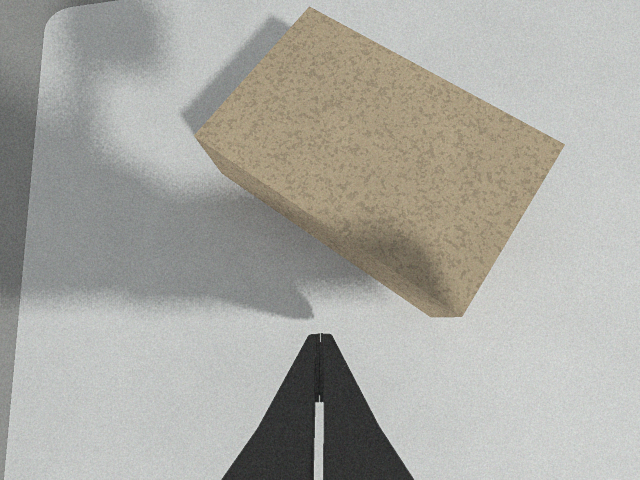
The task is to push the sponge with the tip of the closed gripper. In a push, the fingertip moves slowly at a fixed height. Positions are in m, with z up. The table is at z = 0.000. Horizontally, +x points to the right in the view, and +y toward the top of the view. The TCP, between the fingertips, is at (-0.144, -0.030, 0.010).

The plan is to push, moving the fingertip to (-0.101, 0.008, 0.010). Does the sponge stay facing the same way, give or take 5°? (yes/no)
no
